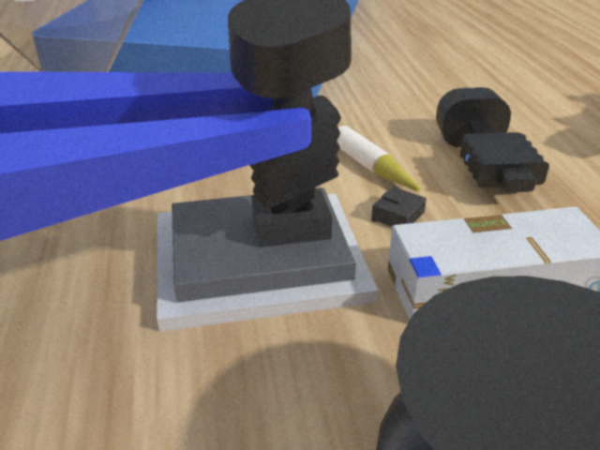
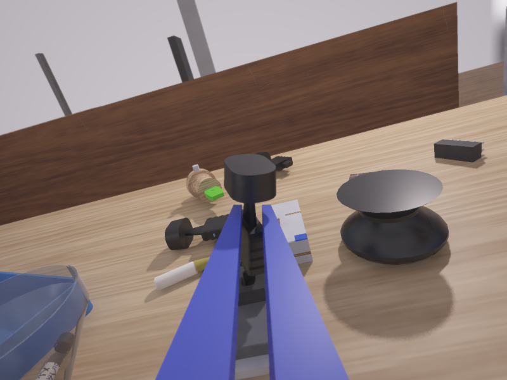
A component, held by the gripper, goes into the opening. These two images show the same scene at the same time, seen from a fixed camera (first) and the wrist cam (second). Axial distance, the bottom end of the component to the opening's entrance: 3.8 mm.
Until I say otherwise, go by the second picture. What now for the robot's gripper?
Swing the component's top 14 degrees to the left and 7 degrees away from the viewer, pivoting on its bottom. Twist it 20 degrees clockwise, as seen from its top. Shift the component 2.3 mm to the left and 1.5 mm toward the viewer. Then guide it straight in.

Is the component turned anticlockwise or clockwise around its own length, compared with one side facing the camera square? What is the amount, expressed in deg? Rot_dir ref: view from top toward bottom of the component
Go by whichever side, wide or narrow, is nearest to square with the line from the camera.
anticlockwise, 19 degrees

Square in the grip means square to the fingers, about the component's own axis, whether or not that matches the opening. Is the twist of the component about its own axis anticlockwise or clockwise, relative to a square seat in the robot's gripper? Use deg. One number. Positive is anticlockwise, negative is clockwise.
20
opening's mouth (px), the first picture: (290, 205)
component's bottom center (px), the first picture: (296, 199)
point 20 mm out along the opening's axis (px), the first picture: (289, 158)
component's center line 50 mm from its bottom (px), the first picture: (292, 88)
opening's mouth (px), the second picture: (248, 277)
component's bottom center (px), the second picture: (249, 270)
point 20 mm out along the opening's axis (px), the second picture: (240, 252)
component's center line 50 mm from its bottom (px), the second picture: (249, 203)
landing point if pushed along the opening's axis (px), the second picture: (251, 274)
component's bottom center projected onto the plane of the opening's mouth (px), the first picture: (296, 207)
